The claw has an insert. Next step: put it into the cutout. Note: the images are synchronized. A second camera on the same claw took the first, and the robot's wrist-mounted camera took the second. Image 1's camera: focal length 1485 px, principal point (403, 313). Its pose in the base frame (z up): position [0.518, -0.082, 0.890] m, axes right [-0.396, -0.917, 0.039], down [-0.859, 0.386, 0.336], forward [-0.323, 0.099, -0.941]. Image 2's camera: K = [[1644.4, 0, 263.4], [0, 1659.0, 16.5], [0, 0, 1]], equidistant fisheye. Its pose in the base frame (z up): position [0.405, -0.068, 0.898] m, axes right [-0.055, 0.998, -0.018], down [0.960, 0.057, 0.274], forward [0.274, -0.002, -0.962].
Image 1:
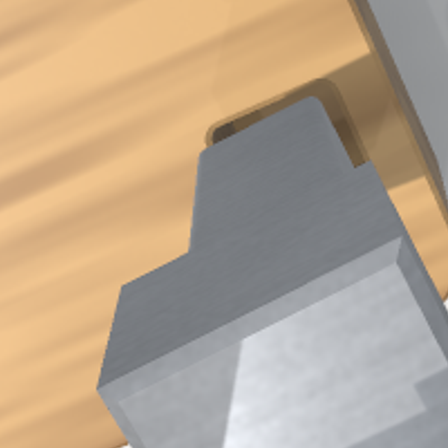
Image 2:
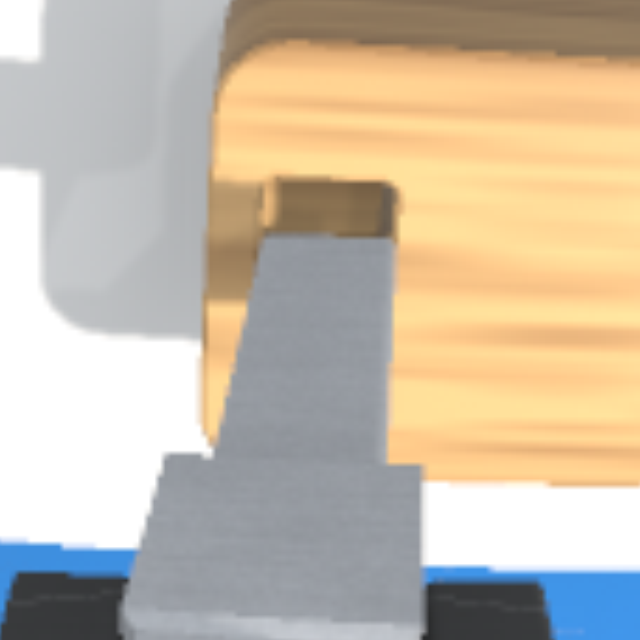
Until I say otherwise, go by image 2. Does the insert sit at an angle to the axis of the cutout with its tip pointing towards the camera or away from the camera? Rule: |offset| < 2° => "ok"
ok

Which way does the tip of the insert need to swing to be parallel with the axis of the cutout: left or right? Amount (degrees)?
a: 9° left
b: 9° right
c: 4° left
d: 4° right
c

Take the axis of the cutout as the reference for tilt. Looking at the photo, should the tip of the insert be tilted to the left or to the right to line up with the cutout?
To the left.

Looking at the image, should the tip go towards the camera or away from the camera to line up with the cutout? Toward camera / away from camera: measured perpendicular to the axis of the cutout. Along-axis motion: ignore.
Towards

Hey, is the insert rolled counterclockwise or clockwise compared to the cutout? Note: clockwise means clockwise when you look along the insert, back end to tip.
Counterclockwise

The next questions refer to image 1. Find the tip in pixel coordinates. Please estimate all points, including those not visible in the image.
(286, 181)

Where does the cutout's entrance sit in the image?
(294, 165)

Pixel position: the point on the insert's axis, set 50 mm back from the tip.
(308, 329)

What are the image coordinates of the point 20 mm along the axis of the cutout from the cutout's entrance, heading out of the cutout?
(289, 212)

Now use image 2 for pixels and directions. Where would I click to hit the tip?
(327, 294)

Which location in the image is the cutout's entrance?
(325, 243)

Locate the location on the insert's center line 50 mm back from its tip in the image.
(294, 549)

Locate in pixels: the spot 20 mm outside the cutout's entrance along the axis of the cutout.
(329, 320)

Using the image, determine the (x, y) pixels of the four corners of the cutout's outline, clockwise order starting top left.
(264, 178), (396, 185), (385, 305), (257, 298)

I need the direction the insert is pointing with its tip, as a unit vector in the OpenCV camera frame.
[0.09, -0.27, 0.96]

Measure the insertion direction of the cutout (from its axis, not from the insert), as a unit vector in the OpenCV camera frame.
[0.02, -0.27, 0.96]

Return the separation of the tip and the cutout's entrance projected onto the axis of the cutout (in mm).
11 mm

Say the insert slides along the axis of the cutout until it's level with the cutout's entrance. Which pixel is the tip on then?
(326, 252)

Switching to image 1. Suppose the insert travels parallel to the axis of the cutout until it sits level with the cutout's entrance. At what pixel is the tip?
(289, 156)

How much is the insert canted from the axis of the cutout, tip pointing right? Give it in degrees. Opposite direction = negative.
-4

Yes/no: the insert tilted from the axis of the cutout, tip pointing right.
No
